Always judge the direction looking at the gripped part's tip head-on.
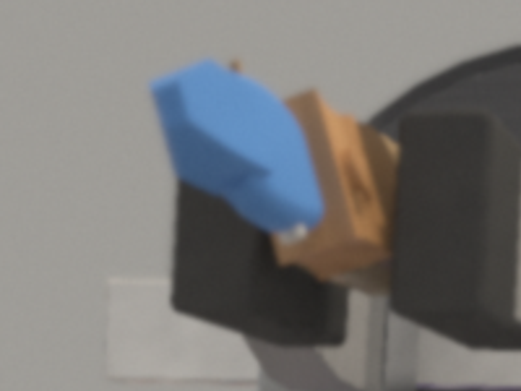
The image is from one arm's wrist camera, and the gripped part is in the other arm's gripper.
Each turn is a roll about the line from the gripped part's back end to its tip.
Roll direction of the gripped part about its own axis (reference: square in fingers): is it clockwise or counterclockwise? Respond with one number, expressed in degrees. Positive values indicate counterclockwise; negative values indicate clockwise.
19

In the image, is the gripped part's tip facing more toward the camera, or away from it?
Toward

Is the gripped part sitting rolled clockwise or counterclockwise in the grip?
Counterclockwise
